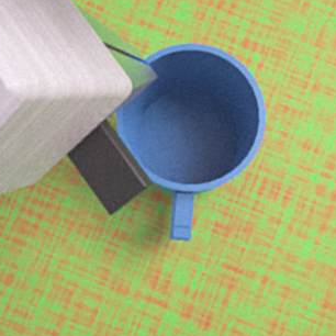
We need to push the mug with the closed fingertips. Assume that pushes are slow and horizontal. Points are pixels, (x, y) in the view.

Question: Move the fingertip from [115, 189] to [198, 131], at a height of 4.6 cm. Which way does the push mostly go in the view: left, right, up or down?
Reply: right

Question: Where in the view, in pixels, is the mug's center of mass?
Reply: [187, 140]

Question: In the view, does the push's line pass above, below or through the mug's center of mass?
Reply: Through it

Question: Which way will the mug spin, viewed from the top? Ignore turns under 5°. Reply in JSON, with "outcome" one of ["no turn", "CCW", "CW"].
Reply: {"outcome": "no turn"}
